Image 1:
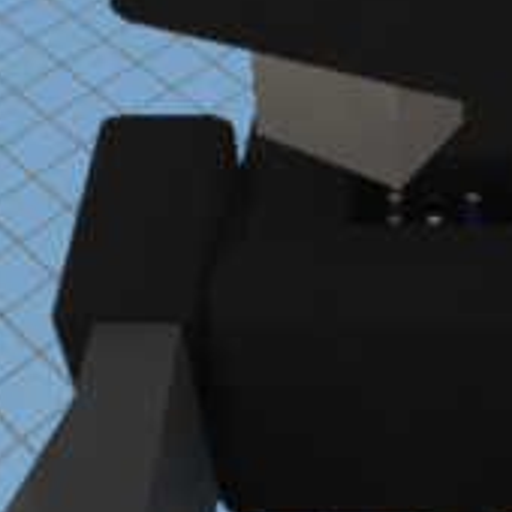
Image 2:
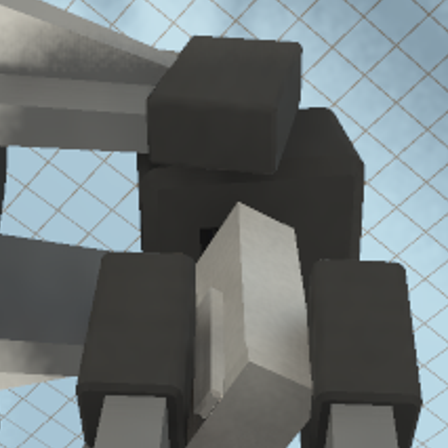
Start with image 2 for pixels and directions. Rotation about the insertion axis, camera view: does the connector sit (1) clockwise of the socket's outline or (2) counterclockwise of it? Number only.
1

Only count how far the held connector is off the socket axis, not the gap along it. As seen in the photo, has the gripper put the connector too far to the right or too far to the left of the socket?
It has put it too far to the right.

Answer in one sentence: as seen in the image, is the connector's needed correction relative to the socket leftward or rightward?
Its needed correction is leftward.

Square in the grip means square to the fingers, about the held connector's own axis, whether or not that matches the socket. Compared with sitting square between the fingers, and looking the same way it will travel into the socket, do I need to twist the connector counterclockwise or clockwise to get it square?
counterclockwise

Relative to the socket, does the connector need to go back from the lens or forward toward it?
Back from the lens, 4.4 mm.

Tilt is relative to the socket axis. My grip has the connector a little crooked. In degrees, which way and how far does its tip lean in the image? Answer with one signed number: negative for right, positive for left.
-7°

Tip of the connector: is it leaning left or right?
Right.

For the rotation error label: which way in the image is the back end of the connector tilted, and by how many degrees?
Left, 7°
